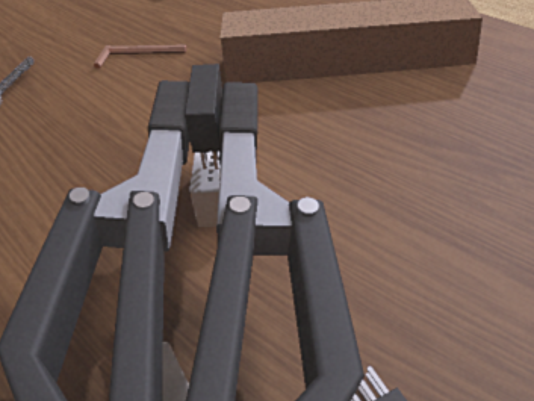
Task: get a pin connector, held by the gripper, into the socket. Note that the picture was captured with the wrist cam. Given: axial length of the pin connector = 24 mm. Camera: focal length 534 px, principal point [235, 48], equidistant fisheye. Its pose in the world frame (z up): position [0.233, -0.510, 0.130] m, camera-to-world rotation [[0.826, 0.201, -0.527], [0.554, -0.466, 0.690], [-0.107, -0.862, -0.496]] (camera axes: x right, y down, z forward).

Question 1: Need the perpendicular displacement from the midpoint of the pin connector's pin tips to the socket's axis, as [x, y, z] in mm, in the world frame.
[-1.4, 2.6, 0.0]
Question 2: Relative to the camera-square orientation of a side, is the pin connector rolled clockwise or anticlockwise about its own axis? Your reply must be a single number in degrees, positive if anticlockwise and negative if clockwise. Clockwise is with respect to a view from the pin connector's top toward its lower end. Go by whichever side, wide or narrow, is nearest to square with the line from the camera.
-10
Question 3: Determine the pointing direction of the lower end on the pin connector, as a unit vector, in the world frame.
[-0.06, 0.06, -1.00]
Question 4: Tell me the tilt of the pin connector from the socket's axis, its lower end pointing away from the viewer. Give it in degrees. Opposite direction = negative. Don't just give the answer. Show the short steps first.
If it were straight, the pin connector would be seen about 50° from end-on
It's seen about 45° from end-on
Its top leans 50 - 45 = 5° toward the viewer, so its lower end points away from the viewer
Answer: 5
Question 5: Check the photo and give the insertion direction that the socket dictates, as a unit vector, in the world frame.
[0.00, 0.00, -1.00]
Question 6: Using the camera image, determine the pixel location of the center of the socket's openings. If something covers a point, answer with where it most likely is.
[217, 160]
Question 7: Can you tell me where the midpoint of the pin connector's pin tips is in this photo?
[212, 147]
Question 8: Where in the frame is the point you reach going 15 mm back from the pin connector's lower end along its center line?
[206, 111]
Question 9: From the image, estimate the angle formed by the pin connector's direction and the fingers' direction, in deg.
87
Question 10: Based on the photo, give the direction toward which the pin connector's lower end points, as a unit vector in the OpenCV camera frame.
[0.09, 0.82, 0.57]
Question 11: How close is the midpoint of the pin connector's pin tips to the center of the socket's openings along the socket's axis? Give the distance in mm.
8.1 mm
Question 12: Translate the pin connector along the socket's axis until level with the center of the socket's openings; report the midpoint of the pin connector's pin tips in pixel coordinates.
[216, 166]
